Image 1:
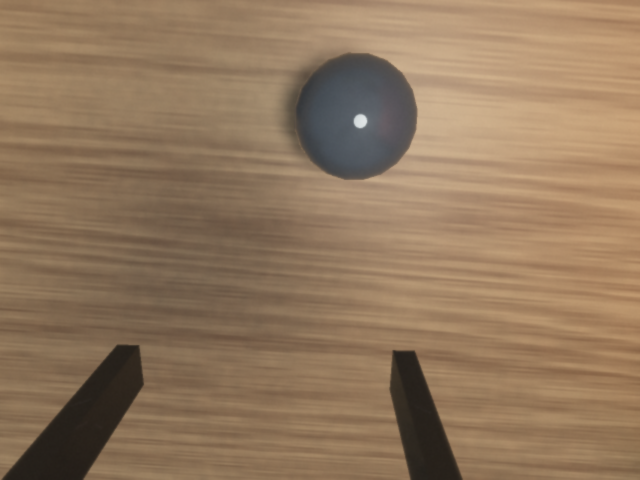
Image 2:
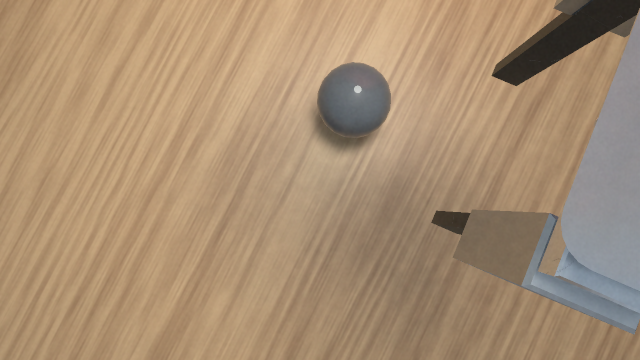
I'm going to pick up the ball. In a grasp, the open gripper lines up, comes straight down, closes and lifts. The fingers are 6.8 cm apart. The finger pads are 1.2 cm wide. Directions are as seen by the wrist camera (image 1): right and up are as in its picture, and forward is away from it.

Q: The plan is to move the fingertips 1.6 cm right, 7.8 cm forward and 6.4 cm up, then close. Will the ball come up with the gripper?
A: No

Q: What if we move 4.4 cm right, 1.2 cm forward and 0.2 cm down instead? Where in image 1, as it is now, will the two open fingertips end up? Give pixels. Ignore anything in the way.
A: (305, 358) and (529, 363)

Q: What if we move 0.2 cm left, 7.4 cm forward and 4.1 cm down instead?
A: (207, 408) and (359, 411)
